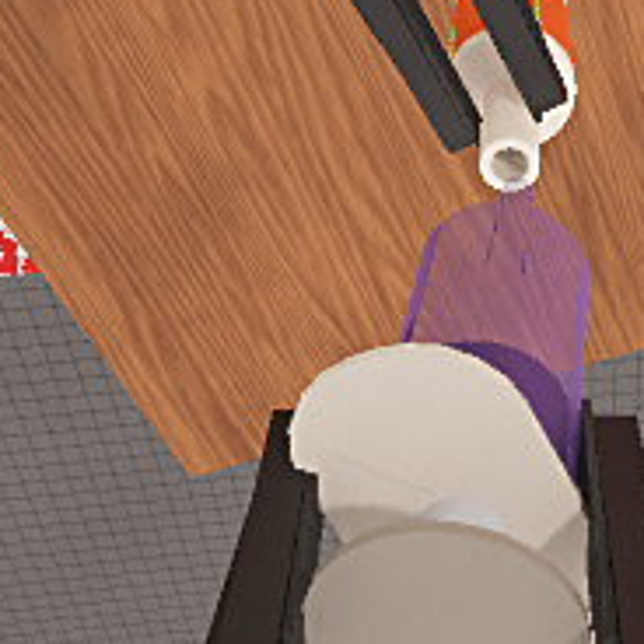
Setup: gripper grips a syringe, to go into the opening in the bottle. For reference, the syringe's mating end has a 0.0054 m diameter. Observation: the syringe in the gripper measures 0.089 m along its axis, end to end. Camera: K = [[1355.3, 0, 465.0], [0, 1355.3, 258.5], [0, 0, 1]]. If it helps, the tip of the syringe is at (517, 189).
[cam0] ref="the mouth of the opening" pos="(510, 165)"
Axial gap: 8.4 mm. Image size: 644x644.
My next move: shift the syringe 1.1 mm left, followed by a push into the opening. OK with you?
Not yet. Swing the syringe's back end 5° right, pivoting on its tip. Then make that move, and guide it straight in.
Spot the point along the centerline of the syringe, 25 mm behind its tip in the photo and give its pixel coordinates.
(503, 278)
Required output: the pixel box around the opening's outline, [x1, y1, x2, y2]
[490, 147, 529, 182]
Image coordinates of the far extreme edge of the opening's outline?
(510, 182)
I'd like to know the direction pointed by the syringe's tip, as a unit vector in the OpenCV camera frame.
[0.11, -0.52, 0.85]
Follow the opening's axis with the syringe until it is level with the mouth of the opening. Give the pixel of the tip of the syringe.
(517, 163)
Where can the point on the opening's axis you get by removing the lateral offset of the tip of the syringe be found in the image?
(509, 191)
